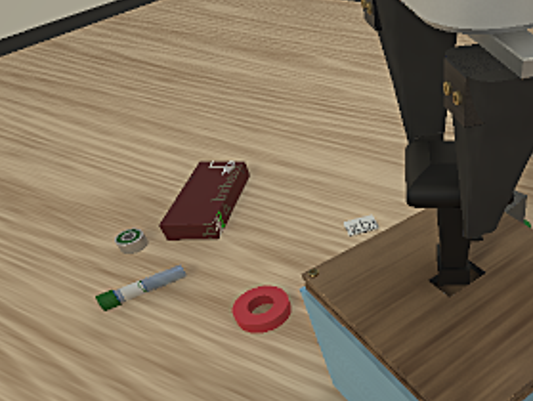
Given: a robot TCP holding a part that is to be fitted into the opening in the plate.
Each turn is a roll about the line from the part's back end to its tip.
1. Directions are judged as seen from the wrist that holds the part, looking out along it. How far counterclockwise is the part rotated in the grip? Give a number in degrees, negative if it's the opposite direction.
-20
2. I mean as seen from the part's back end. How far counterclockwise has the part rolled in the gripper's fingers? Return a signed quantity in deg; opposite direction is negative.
-20
